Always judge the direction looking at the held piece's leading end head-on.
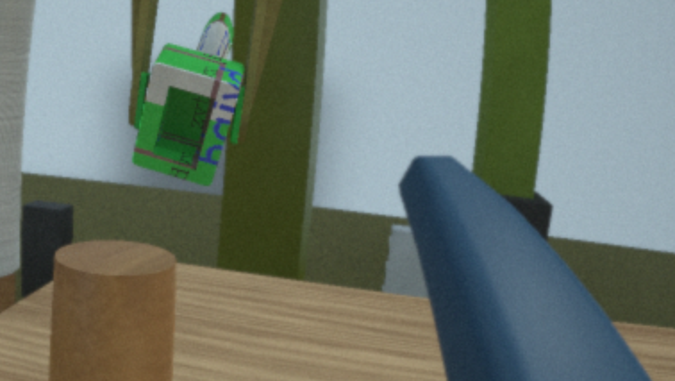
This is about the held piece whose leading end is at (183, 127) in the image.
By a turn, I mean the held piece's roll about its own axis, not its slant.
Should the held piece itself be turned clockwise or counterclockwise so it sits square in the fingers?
counterclockwise
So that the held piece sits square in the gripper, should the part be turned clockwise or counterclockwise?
counterclockwise
